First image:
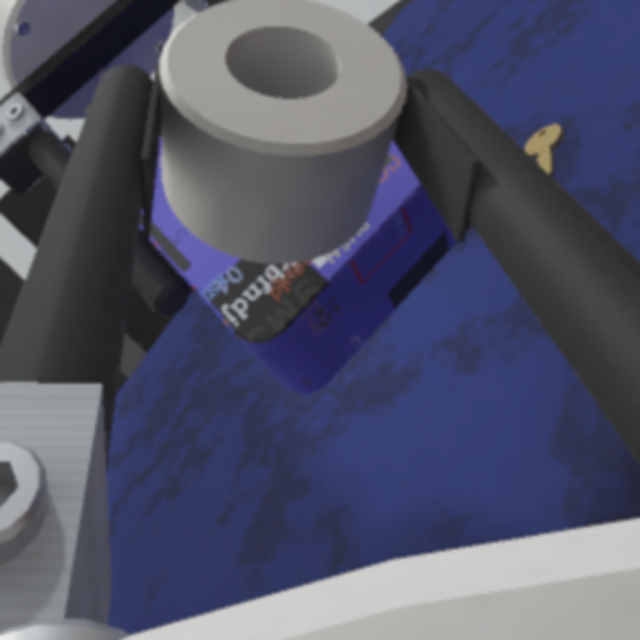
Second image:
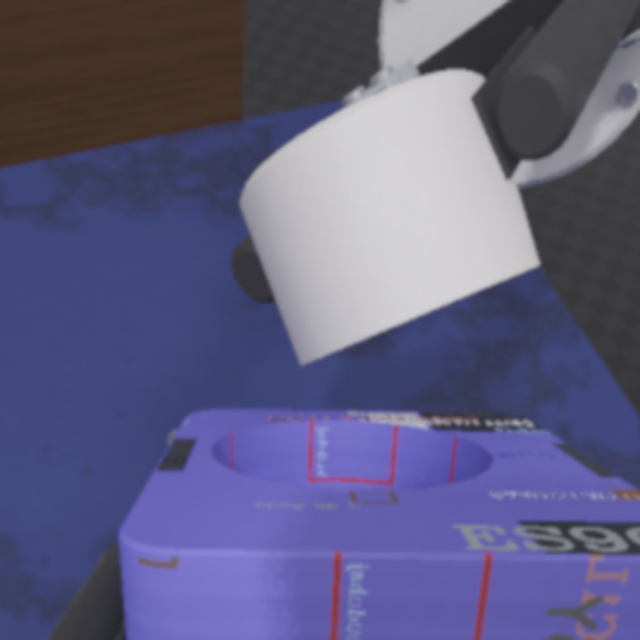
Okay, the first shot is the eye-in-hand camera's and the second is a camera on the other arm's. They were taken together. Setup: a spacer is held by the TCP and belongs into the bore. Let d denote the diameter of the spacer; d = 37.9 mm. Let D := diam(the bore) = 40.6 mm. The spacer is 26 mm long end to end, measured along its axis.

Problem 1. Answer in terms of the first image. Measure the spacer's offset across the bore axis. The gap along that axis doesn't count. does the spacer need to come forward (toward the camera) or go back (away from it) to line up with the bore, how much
back, 17.3 mm

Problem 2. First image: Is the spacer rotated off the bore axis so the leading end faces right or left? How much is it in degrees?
Left, 24°

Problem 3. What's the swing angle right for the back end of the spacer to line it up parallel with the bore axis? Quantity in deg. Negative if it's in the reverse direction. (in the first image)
-24
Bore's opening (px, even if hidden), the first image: [281, 146]
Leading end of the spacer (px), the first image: [267, 173]
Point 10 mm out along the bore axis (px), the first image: [267, 119]
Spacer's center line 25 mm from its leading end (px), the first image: [281, 66]
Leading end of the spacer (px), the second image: [414, 318]
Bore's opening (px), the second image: [349, 449]
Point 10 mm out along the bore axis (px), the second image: [353, 379]
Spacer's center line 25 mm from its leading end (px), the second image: [358, 153]
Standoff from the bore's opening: 17.2 mm
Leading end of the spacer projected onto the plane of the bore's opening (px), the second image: [404, 428]
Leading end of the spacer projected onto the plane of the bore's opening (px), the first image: [293, 218]

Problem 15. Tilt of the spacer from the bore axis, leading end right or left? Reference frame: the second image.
Right

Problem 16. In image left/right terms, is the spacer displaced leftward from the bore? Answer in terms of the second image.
No
